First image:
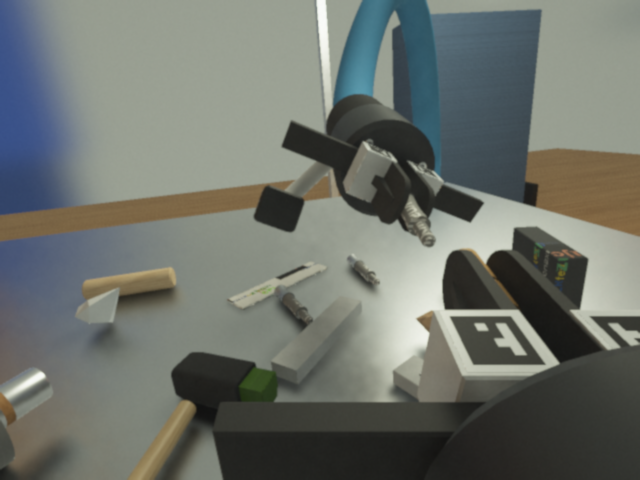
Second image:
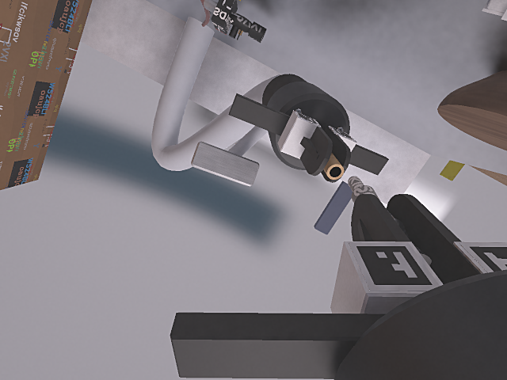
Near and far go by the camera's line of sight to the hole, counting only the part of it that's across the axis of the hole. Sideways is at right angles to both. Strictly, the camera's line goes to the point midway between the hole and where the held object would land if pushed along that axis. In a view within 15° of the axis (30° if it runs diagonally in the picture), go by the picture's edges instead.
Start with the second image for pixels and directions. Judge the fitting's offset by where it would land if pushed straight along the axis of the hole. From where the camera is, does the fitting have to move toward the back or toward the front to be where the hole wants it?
back

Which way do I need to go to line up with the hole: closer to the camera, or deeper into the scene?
Deeper into the scene.

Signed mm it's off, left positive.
-4.5 mm

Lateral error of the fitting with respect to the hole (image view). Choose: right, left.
Right

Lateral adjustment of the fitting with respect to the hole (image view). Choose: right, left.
Left
